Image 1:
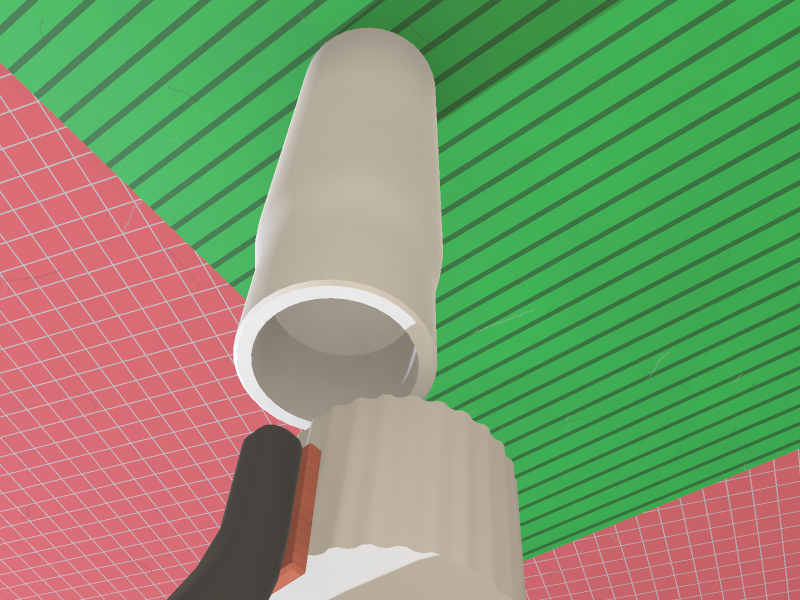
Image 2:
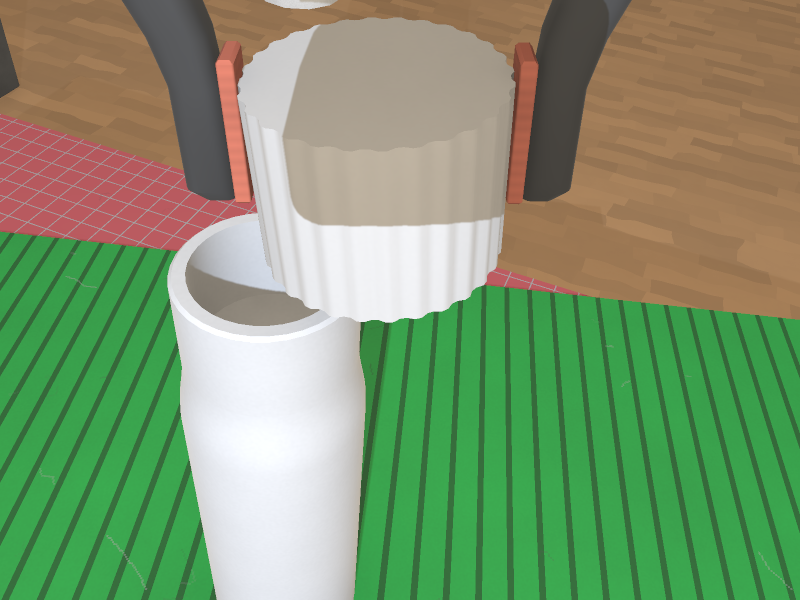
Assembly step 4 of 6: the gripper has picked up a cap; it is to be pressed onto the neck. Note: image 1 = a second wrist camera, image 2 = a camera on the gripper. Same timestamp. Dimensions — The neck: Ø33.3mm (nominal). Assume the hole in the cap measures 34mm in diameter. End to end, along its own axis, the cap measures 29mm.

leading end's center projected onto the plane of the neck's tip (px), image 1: (400, 439)

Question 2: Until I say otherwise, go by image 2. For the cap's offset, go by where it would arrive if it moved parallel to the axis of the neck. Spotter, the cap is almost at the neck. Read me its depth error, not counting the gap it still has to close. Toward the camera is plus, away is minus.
+4.3 mm
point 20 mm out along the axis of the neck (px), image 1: (323, 458)
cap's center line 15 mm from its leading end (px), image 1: (393, 558)

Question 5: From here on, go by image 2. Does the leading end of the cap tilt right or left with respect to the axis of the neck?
right
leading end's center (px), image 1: (399, 485)
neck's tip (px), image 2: (266, 269)
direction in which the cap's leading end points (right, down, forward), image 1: [0.06, -0.52, 0.85]
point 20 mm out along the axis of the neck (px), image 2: (260, 173)
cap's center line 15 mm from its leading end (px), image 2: (379, 161)
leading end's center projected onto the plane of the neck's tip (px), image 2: (380, 286)

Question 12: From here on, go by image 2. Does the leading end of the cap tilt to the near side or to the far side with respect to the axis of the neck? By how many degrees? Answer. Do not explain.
1° to the near side
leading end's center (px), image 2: (383, 239)
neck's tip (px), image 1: (335, 365)
